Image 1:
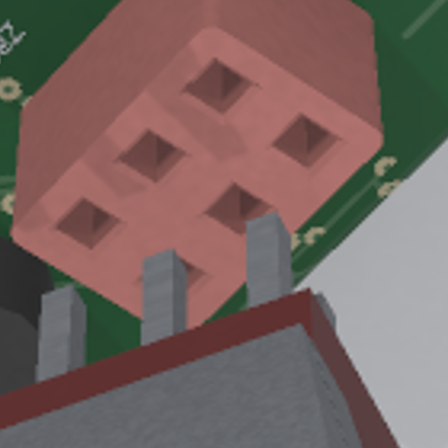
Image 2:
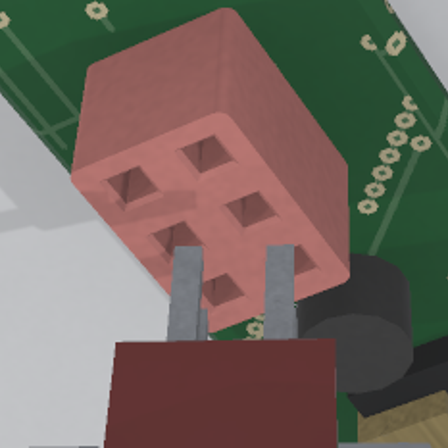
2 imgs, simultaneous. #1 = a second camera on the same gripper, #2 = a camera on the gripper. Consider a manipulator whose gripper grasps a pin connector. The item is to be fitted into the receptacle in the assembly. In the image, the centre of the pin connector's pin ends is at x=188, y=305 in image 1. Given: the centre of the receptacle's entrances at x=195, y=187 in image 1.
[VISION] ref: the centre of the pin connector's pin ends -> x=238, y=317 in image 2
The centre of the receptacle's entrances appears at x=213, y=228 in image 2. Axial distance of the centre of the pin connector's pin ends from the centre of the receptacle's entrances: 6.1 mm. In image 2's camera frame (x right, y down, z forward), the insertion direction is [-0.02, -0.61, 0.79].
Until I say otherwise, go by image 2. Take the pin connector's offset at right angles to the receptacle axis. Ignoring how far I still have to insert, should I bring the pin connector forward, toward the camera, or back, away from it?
I should bring it forward.
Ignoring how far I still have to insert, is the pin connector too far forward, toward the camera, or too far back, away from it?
It's too far back.
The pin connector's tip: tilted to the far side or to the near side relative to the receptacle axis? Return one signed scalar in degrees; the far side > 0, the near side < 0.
0
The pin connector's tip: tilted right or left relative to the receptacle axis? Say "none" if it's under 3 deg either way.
none
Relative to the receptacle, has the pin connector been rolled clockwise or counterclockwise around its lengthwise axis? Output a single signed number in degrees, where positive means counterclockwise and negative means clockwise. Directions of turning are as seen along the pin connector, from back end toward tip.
-27
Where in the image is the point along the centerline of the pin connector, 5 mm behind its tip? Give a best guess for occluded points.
x=235, y=385
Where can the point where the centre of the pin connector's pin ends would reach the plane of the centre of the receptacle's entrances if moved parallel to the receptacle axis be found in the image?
x=242, y=240
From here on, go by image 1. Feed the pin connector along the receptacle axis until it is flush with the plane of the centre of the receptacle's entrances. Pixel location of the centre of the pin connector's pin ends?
x=188, y=221
